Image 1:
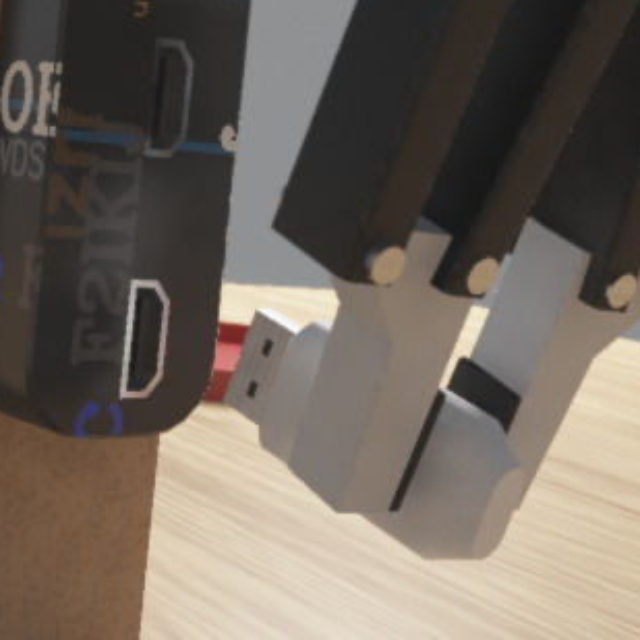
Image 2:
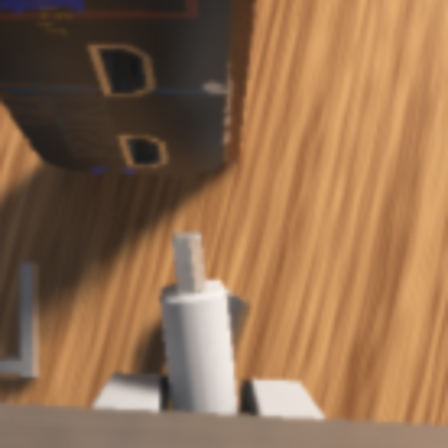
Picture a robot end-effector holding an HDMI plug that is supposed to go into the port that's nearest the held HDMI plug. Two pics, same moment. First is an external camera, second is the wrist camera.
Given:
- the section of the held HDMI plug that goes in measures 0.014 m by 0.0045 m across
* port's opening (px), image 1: [145, 339]
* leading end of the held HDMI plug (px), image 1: [248, 354]
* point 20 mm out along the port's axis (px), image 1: [235, 362]
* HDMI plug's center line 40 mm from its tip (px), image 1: [475, 499]
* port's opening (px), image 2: [144, 152]
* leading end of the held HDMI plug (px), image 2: [185, 234]
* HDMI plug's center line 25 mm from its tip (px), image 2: [201, 382]
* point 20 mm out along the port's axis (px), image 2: [138, 269]
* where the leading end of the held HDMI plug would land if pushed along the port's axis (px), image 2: [189, 153]
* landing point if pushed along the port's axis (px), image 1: [186, 338]
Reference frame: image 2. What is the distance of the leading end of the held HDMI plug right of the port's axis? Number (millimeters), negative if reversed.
7.3
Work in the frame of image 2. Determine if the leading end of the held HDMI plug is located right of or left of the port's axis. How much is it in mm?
right, 7.3 mm
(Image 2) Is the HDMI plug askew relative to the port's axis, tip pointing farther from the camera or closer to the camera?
closer
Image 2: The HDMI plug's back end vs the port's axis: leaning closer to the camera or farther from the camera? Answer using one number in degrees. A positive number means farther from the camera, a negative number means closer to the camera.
16
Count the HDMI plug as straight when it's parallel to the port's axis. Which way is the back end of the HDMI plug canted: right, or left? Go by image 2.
It's canted right.
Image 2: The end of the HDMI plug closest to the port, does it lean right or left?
It leans left.
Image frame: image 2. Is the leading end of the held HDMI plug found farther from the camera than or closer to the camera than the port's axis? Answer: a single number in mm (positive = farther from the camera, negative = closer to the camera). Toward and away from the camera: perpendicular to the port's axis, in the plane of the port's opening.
-0.6
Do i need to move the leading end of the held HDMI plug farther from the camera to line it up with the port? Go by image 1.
no
